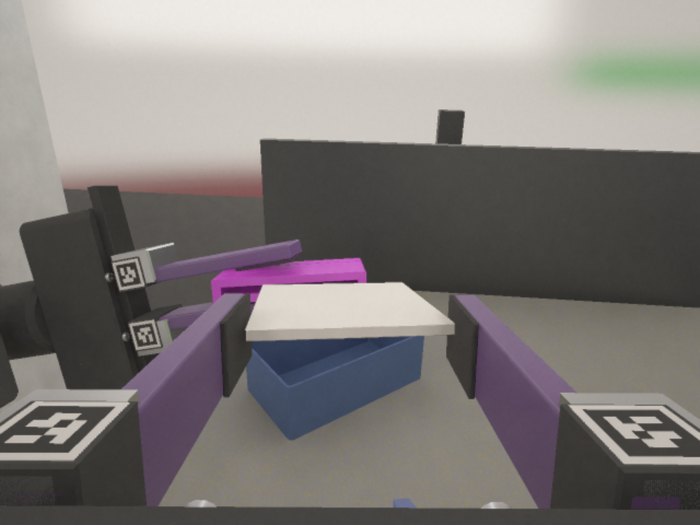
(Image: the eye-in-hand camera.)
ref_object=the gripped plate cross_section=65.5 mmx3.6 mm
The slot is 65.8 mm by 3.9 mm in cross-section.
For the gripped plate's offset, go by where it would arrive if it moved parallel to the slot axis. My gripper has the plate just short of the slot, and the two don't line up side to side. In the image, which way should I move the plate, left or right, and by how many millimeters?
Left, 21.0 mm
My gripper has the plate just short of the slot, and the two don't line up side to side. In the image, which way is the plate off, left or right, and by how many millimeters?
Right, 21.0 mm
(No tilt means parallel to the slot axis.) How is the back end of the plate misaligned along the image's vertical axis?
Tilted up
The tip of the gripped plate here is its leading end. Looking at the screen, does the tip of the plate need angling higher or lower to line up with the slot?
Higher
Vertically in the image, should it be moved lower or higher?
Lower
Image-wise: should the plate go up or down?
Down
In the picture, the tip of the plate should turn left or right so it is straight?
right
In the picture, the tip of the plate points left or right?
left
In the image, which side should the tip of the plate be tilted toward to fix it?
Right
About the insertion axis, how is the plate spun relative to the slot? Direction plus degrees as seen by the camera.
CW 3.1°
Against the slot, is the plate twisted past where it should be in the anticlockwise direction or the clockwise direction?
clockwise
